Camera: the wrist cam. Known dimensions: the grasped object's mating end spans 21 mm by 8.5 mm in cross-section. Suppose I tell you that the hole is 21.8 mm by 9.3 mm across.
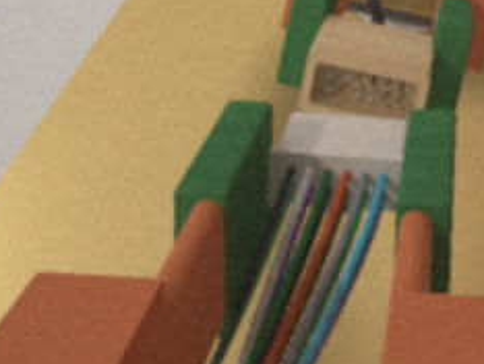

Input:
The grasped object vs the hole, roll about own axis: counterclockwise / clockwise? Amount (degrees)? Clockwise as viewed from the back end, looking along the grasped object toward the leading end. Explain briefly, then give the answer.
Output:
Across its leading end, its midline runs from (291, 133) to (407, 141)
Matched to the hole, that would run from (292, 124) to (406, 150)
So it's rolled about 9° counterclockwise
So: counterclockwise, 9 degrees
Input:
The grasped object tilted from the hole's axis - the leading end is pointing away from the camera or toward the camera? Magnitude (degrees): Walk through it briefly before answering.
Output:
Leading end at (349, 137)
10 mm back along its center line: (341, 165)
If it were straight, that would be at (341, 166)
The difference has a component of 0.8 px toward the camera
At about 5.47 px/mm, that's 0.8 / 5.47 = 0.1 mm
Its back end leans asin(0.1 / 10) = 1° that way, so its leading end points away from the camera
So: away, 1 degree
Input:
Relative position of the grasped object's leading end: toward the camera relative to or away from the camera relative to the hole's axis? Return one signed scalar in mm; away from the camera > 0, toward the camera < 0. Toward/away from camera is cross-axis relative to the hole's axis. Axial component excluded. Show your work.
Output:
Leading end at (349, 137), hole at (363, 93)
Gap along the axis ≈ 24.2 mm
Pushed straight in, it lands at (366, 80)
Its miss has a component of 13.8 px toward the camera
Scale that way ≈ 4.56 px/mm
Offset = 13.8 / 4.56 = 3.0 mm
So: -3.0
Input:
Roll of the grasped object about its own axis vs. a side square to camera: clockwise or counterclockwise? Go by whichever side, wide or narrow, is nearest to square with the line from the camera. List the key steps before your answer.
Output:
Across its leading end, its midline runs from (291, 133) to (407, 141)
Square to the camera, that would run from (293, 121) to (405, 153)
So it's rolled about 12° counterclockwise
So: counterclockwise
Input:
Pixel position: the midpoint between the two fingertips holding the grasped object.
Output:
(340, 167)
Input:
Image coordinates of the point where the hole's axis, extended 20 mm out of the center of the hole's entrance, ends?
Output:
(349, 141)
